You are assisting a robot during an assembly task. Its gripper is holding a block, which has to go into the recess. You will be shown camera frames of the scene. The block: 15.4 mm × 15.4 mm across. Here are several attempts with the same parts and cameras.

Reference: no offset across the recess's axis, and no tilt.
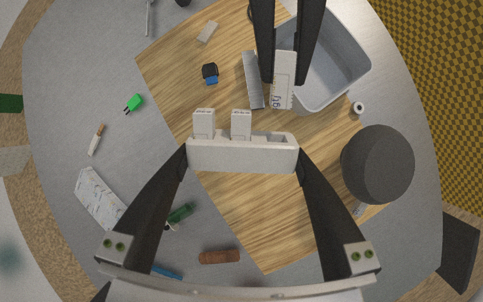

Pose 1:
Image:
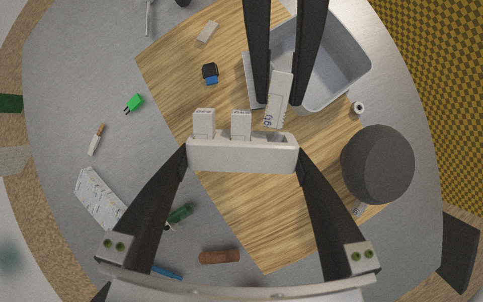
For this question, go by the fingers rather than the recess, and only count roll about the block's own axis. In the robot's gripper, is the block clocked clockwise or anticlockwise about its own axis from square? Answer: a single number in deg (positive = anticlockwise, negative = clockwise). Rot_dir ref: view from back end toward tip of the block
-8

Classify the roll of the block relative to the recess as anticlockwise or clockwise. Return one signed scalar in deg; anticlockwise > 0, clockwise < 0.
-8

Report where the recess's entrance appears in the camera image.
(276, 138)

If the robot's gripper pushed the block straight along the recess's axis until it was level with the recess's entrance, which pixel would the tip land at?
(270, 137)
